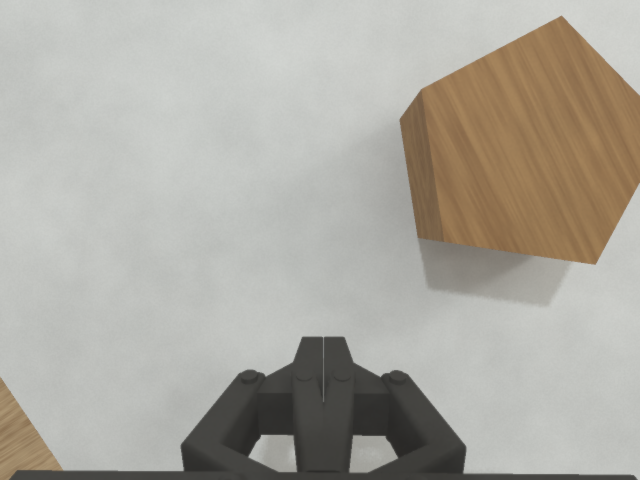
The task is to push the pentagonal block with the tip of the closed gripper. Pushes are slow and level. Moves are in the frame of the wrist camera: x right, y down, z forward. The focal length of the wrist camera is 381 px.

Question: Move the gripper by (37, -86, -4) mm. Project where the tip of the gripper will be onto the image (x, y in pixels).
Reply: (436, 98)

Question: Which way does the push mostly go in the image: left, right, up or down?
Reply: up

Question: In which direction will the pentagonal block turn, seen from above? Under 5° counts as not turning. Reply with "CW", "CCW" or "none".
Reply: CW
